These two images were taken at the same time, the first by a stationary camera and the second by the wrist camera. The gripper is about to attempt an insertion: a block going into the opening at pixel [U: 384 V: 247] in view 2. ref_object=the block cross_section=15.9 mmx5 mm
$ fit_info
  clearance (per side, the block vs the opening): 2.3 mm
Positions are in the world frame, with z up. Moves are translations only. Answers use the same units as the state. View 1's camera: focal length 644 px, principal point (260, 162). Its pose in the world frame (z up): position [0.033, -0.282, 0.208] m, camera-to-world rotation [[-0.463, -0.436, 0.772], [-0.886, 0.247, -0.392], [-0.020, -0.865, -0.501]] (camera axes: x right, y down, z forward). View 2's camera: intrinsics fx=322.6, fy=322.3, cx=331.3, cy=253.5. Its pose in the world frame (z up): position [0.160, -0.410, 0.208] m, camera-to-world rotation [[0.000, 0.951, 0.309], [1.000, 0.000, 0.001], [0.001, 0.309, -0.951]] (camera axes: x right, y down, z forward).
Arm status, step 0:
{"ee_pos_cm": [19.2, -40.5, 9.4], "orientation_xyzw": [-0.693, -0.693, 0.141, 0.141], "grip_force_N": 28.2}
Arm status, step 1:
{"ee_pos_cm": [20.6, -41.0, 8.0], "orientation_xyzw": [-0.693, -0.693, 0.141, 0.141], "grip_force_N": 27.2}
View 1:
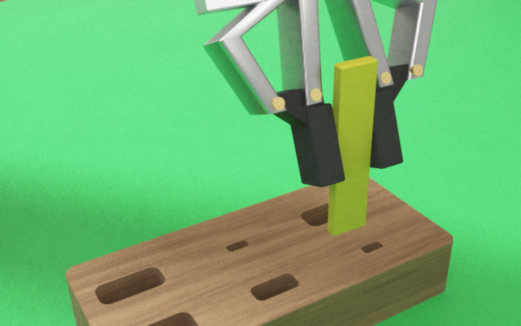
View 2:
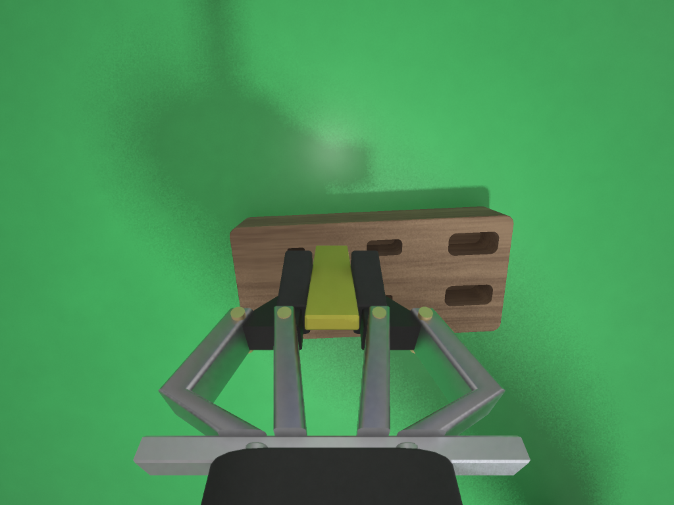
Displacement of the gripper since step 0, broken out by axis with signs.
[1.4, -0.5, -1.4]

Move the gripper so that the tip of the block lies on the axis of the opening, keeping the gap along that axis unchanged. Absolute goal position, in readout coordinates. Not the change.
[21.2, -37.9, 8.0]

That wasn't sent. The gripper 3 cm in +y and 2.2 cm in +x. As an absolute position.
[22.8, -38.0, 8.0]
